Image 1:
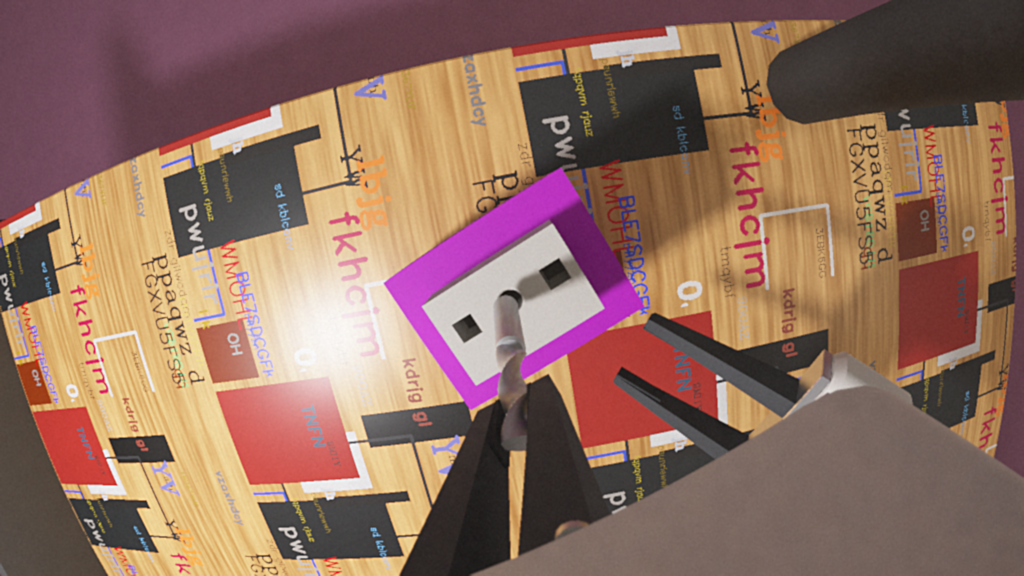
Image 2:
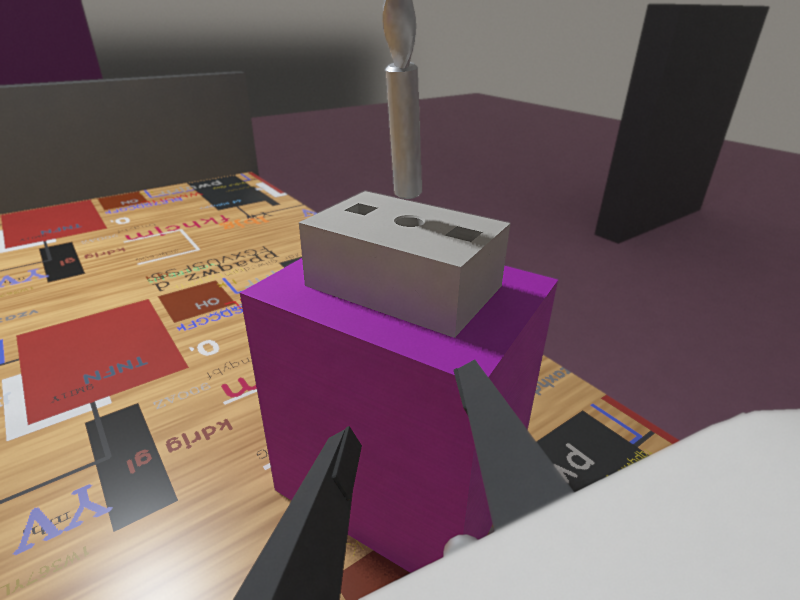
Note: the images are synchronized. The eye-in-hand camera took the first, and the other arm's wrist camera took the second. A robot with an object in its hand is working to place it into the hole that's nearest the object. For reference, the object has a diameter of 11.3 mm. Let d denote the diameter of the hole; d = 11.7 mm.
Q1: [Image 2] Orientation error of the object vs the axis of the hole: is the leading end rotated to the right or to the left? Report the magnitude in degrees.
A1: 4 degrees right
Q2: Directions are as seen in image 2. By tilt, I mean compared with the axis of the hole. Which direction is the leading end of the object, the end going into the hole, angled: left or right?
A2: right
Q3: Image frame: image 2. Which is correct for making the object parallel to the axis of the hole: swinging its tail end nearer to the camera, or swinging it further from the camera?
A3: further
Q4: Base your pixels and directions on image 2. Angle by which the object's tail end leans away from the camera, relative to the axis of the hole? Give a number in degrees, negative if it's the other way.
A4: -7
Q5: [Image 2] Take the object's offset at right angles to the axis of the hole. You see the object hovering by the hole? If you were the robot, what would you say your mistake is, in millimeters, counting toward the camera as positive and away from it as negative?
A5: -1.9 mm
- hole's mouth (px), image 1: [510, 301]
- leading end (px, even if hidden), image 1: [505, 306]
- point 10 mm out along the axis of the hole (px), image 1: [510, 306]
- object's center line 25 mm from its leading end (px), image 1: [507, 327]
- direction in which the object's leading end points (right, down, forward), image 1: [-0.05, -0.30, 0.95]
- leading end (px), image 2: [408, 194]
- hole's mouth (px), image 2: [409, 220]
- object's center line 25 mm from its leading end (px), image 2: [405, 132]
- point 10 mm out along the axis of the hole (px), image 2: [410, 197]
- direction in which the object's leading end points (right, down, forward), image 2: [0.06, 0.79, 0.61]
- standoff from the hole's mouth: 10.8 mm
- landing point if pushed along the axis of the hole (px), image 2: [407, 219]
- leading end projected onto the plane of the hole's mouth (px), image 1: [506, 301]
